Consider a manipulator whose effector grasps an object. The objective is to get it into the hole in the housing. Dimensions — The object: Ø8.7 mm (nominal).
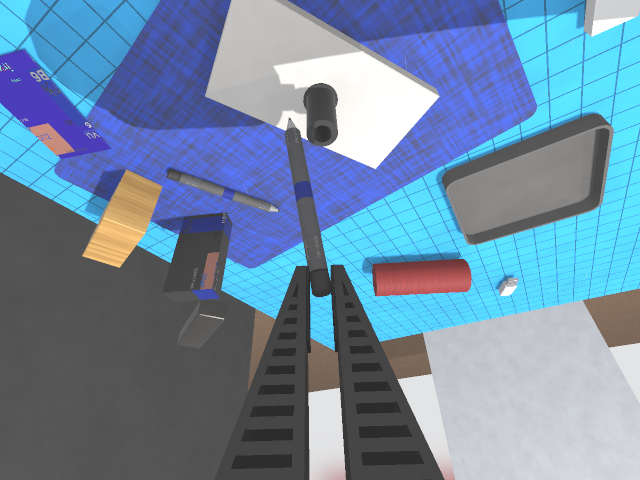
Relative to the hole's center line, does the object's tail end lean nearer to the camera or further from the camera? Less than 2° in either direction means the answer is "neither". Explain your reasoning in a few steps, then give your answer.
Leading end at (289,118)
50 mm back along its center line: (303,191)
If it were straight, that would be at (286,180)
The difference has a component of 13.6 px further from the camera
At about 1.49 px/mm, that's 13.6 / 1.49 = 9.1 mm
Its tail end leans asin(9.1 / 50) = 10° that way, so its leading end points nearer to the camera
So: Further
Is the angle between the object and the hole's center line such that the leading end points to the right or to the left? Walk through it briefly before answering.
Leading end at (289,118)
50 mm back along its center line: (303,191)
If it were straight, that would be at (286,180)
The difference has a component of 16.3 px to the right
At about 2.07 px/mm, that's 16.3 / 2.07 = 7.9 mm
Its tail end leans asin(7.9 / 50) = 9° that way, so its leading end points to the left
So: Left
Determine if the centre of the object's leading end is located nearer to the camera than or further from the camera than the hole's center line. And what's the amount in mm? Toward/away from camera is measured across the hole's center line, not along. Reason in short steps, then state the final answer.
Leading end at (289,118), hole at (322,134)
Gap along the axis ≈ 0.3 mm
Pushed straight in, it lands at (289,117)
Its miss has a component of 16.2 px nearer to the camera
Scale that way ≈ 1.51 px/mm
Offset = 16.2 / 1.51 = 10.7 mm
So: Nearer, 10.7 mm
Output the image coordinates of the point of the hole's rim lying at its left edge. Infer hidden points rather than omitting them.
(312,134)
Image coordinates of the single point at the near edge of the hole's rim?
(322,125)
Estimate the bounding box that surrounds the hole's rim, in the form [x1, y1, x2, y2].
[312, 125, 332, 142]
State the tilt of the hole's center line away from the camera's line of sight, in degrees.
36°
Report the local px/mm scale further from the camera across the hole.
1.4
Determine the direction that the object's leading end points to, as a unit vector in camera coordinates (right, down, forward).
[-0.17, -0.89, 0.43]
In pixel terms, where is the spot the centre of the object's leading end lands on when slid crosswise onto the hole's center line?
(322,134)
